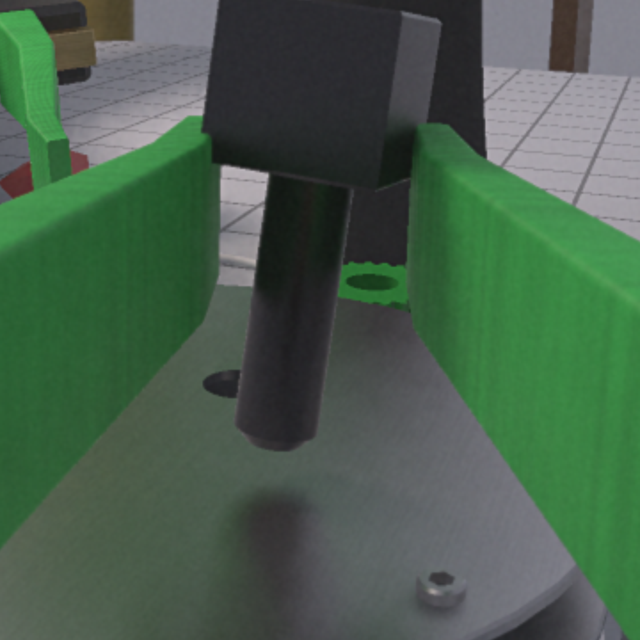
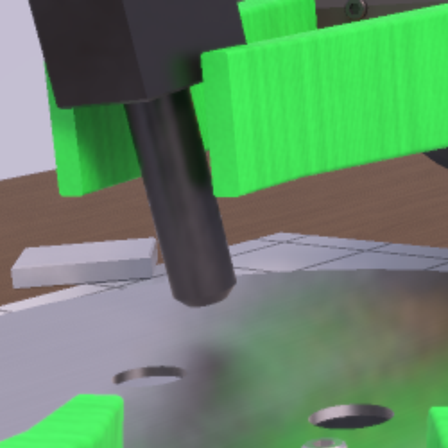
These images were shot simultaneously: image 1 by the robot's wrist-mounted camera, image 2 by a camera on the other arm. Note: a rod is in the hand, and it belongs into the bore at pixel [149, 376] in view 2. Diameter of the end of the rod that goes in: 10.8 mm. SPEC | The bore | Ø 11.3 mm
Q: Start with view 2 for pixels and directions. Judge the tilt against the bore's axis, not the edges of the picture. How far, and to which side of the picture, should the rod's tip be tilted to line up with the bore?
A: 8° to the left

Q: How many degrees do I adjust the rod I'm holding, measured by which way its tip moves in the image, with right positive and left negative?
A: -8°

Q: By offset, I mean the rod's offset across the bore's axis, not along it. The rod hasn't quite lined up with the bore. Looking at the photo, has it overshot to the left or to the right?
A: It has overshot to the right.

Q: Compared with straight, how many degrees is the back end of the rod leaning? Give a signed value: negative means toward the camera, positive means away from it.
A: -2°

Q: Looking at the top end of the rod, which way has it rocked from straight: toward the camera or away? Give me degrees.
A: Toward the camera, 2°

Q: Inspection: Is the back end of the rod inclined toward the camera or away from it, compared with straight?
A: The back end is inclined 2° toward the camera.

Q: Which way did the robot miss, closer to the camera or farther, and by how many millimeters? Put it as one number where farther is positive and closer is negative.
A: +27.9 mm

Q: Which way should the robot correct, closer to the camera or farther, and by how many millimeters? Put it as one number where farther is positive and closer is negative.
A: -27.9 mm
